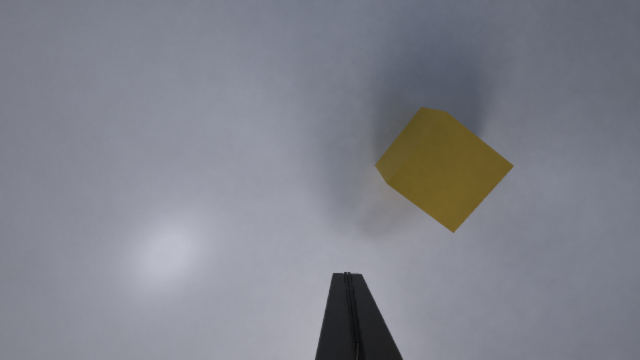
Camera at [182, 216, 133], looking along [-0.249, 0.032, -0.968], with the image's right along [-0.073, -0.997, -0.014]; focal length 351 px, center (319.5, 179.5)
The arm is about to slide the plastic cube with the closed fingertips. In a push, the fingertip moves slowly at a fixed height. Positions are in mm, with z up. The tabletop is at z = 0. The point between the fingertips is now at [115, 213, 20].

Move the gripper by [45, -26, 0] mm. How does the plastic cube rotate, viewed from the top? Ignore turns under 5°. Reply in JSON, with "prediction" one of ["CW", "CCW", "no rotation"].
{"prediction": "CW"}

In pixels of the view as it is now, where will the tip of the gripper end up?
[418, 153]

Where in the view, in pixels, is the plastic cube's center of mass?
[436, 165]

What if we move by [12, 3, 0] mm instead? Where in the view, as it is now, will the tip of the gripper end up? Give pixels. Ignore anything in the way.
[337, 249]

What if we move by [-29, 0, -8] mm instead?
[349, 333]

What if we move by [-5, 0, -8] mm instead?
[346, 280]

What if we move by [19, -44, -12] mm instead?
[457, 210]

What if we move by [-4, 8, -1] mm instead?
[324, 290]
